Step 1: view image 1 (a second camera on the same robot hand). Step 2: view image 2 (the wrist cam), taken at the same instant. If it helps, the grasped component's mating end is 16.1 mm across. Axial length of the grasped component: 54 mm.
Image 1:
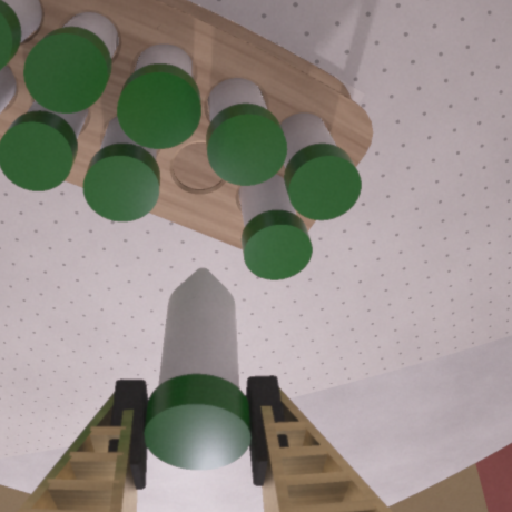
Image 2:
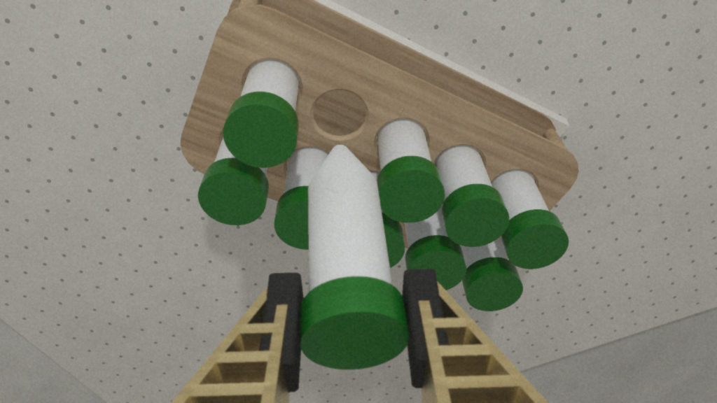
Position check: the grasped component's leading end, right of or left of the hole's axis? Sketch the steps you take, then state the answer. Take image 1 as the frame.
Tip at (202, 274), hole at (200, 168)
Gap along the axis ≈ 38.3 mm
Pushed straight in, it lands at (199, 198)
Its miss has a component of 2.8 px left
Scale that way ≈ 3.19 px/mm
Offset = 2.8 / 3.19 = 0.9 mm
Answer: left
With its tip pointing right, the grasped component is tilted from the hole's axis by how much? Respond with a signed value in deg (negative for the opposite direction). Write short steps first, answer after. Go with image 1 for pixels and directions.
Tip at (202, 274)
50 mm back along its center line: (197, 421)
If it were straight, that would be at (210, 438)
The difference has a component of 11.4 px left
At about 5.25 px/mm, that's 11.4 / 5.25 = 2.2 mm
Its tail end leans asin(2.2 / 50) = 3° that way, so its tip points right
Answer: 3
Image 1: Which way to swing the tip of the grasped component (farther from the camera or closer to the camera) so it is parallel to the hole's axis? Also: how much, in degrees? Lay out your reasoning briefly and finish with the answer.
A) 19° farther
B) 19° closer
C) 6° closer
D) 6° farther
Tip at (202, 274)
50 mm back along its center line: (197, 421)
If it were straight, that would be at (210, 438)
The difference has a component of 15.9 px closer to the camera
At about 2.85 px/mm, that's 15.9 / 2.85 = 5.6 mm
Its tail end leans asin(5.6 / 50) = 6° that way, so its tip points farther from the camera
Answer: C
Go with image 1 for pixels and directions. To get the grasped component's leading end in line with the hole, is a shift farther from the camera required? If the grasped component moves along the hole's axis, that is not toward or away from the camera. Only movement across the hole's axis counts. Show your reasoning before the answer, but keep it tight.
Image 1: tip at (202, 274), hole at (200, 168)
Image 2: tip at (339, 150), hole at (339, 115)
Let g be the gap along the axis, d the offset away from image 1's camera, and s the offset to the right in image 1
s ≈ -0.9 mm
In image 1 it looks 27.4 mm out along the axis: 0.47 g + 0.88 d + 0.01 s = 27.4
In image 2 it looks 8.8 mm out along the axis: 0.48 g - 0.88 d + 0.06 s = 8.8
Solving: g = 38.2 mm, d = 10.8 mm
Answer: no
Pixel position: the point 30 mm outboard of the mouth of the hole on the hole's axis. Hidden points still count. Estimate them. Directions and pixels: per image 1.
(203, 221)
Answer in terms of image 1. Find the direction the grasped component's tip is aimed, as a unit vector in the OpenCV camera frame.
[0.02, -0.60, 0.80]
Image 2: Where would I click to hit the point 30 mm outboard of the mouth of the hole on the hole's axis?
(339, 168)
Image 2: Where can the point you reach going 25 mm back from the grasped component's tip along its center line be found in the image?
(345, 222)
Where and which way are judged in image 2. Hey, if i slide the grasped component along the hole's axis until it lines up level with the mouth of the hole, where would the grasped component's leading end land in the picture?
(340, 84)
